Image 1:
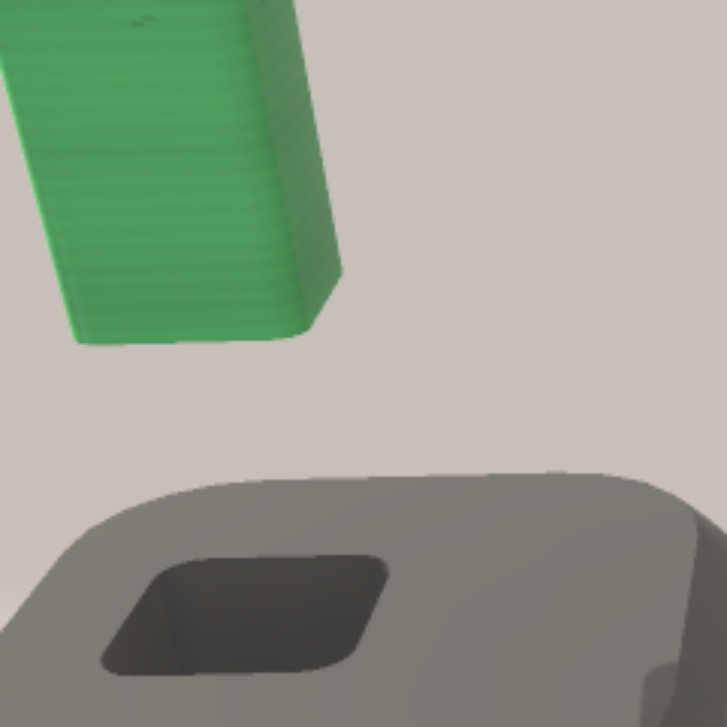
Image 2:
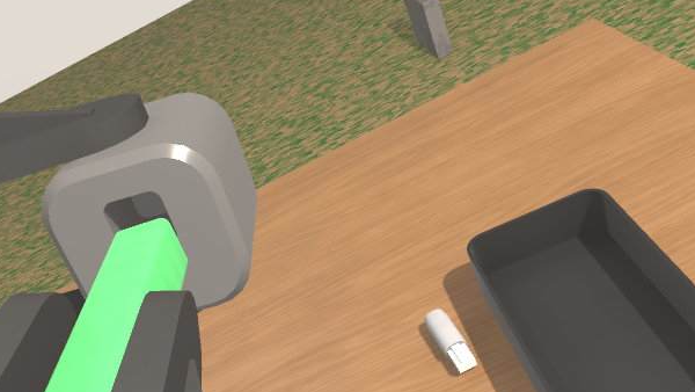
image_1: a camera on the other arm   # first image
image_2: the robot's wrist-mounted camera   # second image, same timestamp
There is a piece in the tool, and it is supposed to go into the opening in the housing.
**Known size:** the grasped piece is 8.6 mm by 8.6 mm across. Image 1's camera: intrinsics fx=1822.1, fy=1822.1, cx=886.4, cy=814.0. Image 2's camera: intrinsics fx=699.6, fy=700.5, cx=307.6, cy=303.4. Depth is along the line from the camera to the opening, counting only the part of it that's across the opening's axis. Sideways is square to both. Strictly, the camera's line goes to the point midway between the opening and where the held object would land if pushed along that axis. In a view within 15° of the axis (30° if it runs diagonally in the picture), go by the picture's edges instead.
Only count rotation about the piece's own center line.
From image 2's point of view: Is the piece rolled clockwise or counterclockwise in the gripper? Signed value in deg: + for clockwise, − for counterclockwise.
-18
